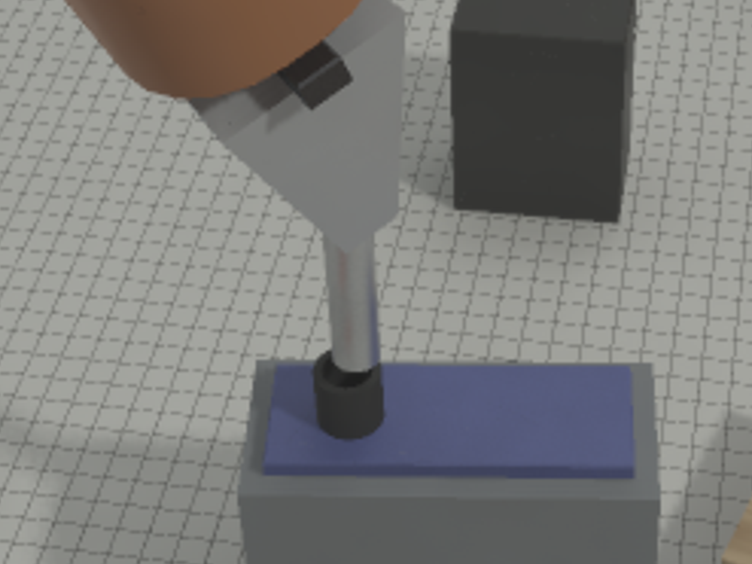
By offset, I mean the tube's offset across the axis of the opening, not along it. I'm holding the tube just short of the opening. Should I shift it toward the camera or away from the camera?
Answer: I should shift it away from the camera.

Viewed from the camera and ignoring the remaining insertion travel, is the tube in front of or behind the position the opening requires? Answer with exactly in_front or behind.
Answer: in_front

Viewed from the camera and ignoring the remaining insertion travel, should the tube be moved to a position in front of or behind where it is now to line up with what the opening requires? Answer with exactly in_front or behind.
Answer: behind

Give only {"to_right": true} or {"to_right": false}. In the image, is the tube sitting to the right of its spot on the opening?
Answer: {"to_right": true}

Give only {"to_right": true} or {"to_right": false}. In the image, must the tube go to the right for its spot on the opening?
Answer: {"to_right": false}
